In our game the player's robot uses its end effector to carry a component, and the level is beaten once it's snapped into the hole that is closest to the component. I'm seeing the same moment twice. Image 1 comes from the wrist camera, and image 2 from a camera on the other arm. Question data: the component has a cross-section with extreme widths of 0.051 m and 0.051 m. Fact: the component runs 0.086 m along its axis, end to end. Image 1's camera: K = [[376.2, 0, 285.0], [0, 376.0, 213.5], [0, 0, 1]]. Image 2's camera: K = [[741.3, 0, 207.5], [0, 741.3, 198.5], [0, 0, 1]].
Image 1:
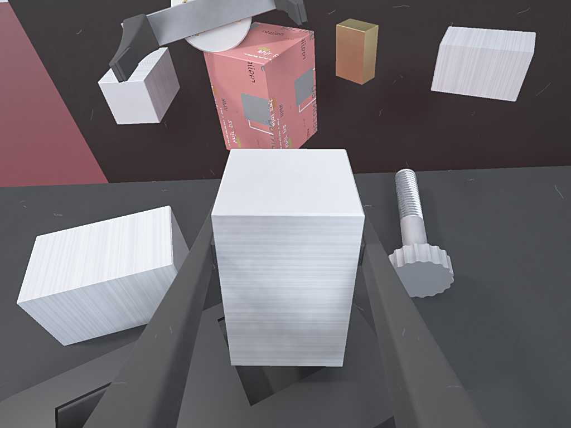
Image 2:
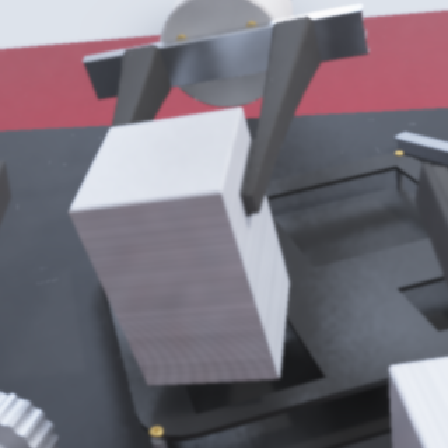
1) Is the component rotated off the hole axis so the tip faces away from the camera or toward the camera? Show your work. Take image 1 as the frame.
If it were straight, the component would be seen about 29° from end-on
It's seen about 39° from end-on
Its back end leans 39 - 29 = 10° away from the camera, so its tip points toward the camera
Answer: Toward

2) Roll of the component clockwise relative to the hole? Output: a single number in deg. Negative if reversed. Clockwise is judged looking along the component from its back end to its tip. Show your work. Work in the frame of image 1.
Across its tip, its midline runs from [239, 321] to [335, 322]
Matched to the hole, that would run from [241, 339] to [328, 306]
So it's rolled about 25° clockwise
Answer: +25

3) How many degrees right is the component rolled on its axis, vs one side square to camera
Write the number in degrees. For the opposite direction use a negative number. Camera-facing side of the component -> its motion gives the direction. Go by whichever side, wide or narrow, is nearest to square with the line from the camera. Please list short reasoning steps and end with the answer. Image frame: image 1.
Across its tip, its midline runs from [239, 321] to [335, 322]
Square to the camera, that would run from [239, 321] to [335, 322]
So it's rolled about 0°
Answer: 0

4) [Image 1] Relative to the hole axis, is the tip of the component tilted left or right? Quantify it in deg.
Left, 7°

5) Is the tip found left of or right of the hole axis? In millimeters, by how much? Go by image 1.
Right, 6.6 mm

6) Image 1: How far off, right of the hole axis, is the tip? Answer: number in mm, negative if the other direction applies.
+6.6

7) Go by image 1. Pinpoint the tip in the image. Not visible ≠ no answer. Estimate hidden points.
[287, 322]

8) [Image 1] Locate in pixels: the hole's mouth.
[277, 337]

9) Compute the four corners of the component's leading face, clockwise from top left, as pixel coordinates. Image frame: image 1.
[244, 286], [330, 287], [340, 365], [233, 364]

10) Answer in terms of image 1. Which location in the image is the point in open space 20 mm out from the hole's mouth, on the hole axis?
[273, 318]

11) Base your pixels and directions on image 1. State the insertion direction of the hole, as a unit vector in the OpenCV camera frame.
[0.09, 0.70, 0.71]

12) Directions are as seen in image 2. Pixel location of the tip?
[222, 333]

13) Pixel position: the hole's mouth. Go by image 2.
[242, 356]

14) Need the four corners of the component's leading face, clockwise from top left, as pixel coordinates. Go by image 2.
[175, 294], [287, 285], [277, 378], [151, 385]

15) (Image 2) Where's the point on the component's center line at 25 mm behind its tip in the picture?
[206, 287]

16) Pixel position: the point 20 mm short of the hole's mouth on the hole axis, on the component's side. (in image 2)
[236, 316]

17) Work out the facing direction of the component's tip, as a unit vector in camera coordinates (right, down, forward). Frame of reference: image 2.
[0.26, 0.79, 0.55]

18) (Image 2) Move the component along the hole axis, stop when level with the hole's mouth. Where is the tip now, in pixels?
[226, 359]

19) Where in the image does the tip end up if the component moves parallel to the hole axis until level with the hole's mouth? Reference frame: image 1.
[289, 334]
